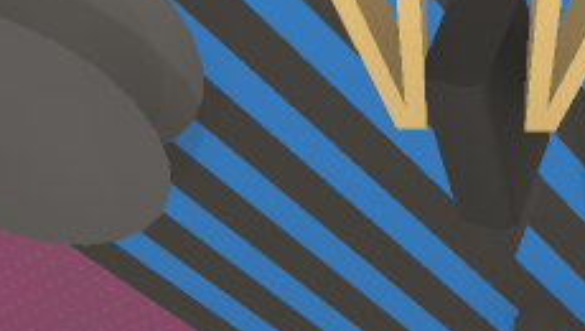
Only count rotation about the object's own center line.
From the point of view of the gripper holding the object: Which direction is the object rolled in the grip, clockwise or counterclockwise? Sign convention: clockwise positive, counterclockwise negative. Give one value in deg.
+18
